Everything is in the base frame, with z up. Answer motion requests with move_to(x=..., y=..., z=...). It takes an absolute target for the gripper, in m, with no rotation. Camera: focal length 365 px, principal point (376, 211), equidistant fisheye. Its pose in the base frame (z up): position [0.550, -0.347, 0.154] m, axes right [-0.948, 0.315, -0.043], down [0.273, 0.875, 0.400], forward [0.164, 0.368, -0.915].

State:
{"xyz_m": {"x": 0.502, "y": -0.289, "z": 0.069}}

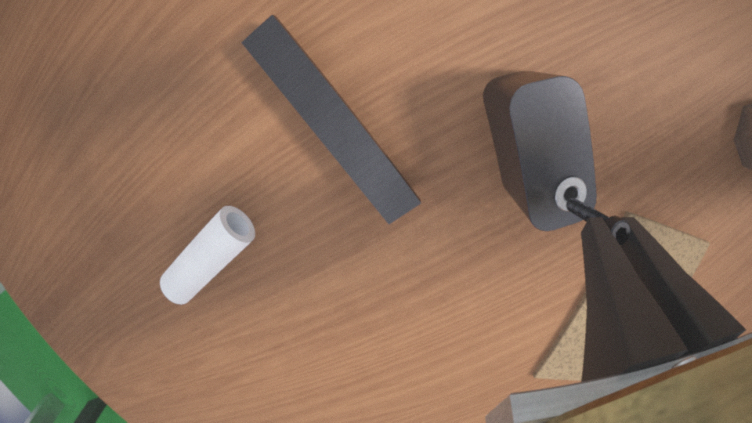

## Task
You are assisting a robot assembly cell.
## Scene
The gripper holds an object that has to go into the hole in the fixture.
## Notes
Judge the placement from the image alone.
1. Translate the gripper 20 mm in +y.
move_to(x=0.502, y=-0.269, z=0.069)
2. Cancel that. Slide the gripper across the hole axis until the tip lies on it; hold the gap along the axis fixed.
move_to(x=0.498, y=-0.288, z=0.069)
